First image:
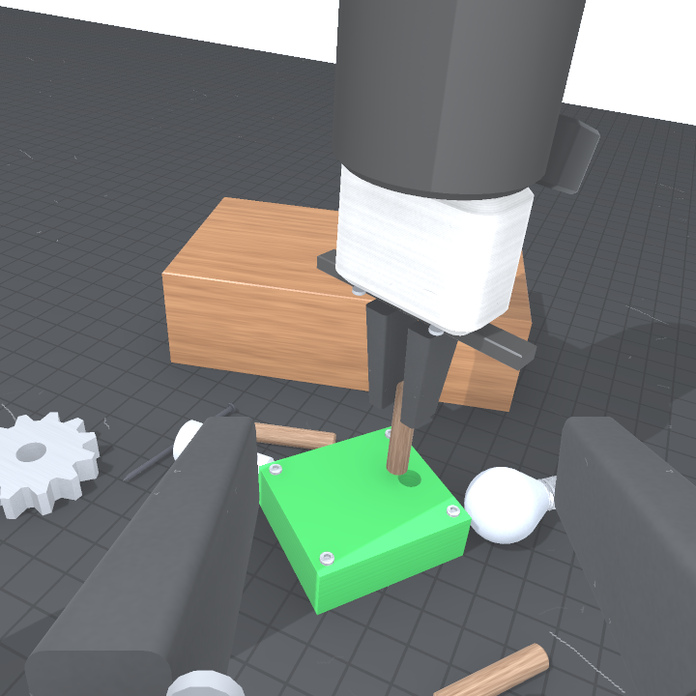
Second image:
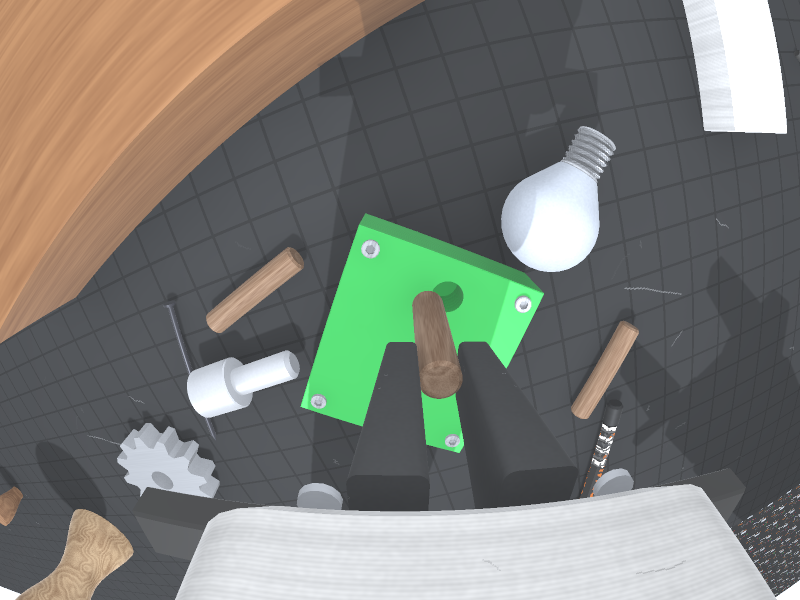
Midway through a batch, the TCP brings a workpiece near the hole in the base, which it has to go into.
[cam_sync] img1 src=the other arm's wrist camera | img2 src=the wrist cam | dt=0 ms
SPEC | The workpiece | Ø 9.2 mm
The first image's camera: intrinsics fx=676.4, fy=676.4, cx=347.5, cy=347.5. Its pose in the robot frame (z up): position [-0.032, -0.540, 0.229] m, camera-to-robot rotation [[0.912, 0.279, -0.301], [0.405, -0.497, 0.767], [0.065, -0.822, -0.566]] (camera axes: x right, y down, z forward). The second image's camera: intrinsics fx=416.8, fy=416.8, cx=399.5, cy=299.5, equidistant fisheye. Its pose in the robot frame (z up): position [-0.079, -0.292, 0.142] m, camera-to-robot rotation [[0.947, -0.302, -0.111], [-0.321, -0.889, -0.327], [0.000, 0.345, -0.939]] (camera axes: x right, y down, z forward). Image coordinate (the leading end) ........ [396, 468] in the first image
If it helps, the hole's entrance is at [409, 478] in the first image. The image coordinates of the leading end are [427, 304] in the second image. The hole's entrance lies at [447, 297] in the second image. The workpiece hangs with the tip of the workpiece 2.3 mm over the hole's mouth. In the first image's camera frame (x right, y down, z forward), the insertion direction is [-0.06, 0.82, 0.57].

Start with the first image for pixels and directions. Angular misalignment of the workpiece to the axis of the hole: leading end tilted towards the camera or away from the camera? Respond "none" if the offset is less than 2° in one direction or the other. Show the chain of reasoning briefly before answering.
If it were straight, the workpiece would be seen about 46° from end-on
It's seen about 46° from end-on
Its rear end leans 46 - 46 = 0°
Answer: none
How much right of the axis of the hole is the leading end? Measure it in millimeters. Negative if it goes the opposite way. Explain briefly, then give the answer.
Leading end at [396, 468], hole at [409, 478]
Gap along the axis ≈ 2.3 mm
Pushed straight in, it lands at [396, 472]
Its miss has a component of 14.2 px left
Scale that way ≈ 2.37 px/mm
Offset = 14.2 / 2.37 = 6.0 mm
Answer: -6.0
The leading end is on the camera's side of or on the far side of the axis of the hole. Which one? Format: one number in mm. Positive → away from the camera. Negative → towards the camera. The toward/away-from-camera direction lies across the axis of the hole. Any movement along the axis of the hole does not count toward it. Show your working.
The first image: leading end at [396, 468], hole at [409, 478]
The second image: leading end at [427, 304], hole at [447, 297]
Let g be the gap along the axis, d the offset away from the first image's camera, and s the offset to the right in the first image
s ≈ -6.0 mm
In the first image it looks 3.0 mm out along the axis: 0.71 g + 0.7 d + 0.01 s = 3.0
In the second image it looks 0.3 mm out along the axis: 0.35 g - 0.91 d - 0.23 s = 0.3
Solving: g = 2.3 mm, d = 2.1 mm
Answer: 2.1
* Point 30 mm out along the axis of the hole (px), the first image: [418, 424]
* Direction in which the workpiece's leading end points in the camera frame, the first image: [-0.06, 0.82, 0.57]
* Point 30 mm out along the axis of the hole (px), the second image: [460, 339]
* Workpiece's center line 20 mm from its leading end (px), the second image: [432, 332]
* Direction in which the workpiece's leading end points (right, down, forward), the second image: [0.00, -0.35, 0.94]
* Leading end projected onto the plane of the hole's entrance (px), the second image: [427, 301]
